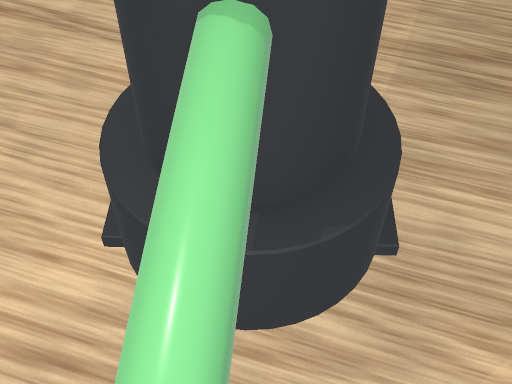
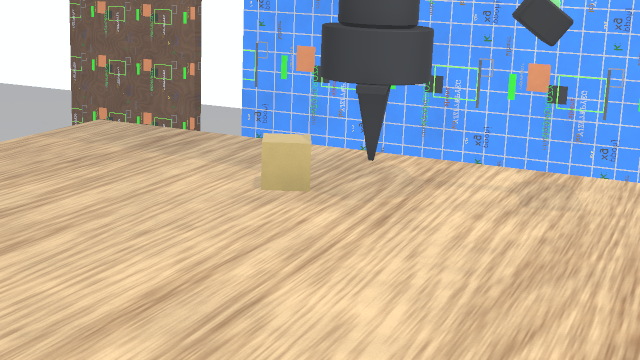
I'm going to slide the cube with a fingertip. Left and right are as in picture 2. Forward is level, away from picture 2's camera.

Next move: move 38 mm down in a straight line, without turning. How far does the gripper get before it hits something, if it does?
About 25 mm
